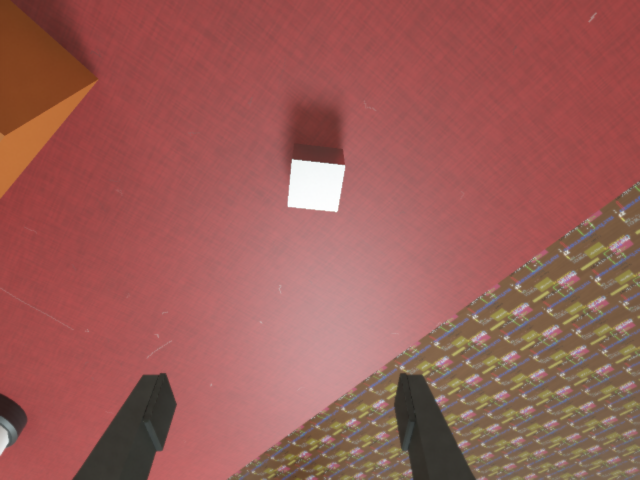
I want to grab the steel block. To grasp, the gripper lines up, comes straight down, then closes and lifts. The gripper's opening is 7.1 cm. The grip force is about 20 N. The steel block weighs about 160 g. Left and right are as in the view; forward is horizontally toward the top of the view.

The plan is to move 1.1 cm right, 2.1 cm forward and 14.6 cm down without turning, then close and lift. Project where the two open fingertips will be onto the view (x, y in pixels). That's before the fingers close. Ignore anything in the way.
[256, 143] and [379, 144]

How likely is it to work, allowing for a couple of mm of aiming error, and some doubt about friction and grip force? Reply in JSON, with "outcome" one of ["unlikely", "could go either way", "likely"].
{"outcome": "could go either way"}
